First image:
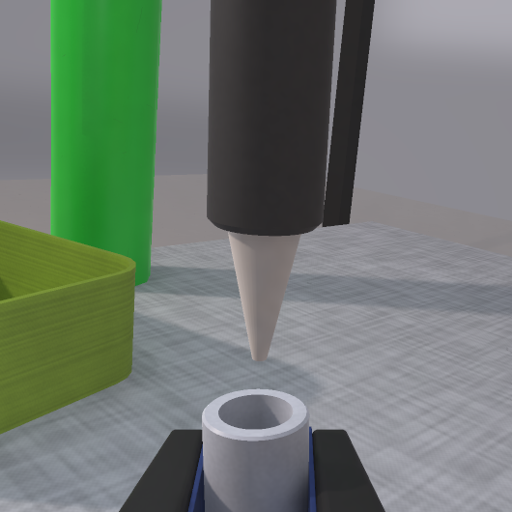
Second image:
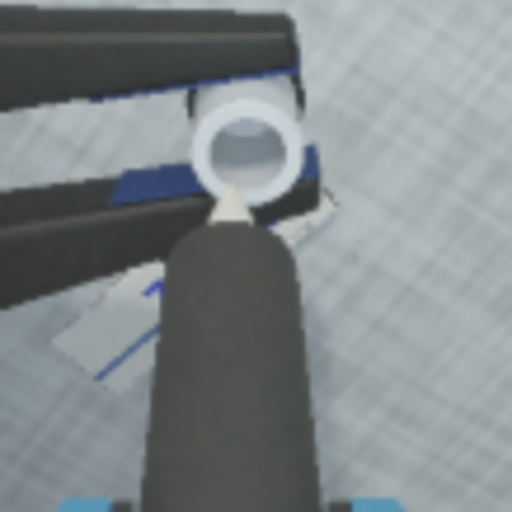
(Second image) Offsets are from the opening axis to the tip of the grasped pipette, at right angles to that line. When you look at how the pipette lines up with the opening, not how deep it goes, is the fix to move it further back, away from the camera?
No

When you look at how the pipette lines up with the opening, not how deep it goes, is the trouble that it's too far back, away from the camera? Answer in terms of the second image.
Yes

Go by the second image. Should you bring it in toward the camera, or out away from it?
In toward the camera

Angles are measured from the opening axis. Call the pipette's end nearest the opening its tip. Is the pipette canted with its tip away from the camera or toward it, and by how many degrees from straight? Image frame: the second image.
Tip toward the camera, 3°

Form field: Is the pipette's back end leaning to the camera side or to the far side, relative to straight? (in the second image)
The back end leans 3° to the far side.

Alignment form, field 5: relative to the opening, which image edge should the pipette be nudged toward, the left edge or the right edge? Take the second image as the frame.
Right edge

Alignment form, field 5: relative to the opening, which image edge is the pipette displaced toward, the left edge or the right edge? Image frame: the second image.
Left edge
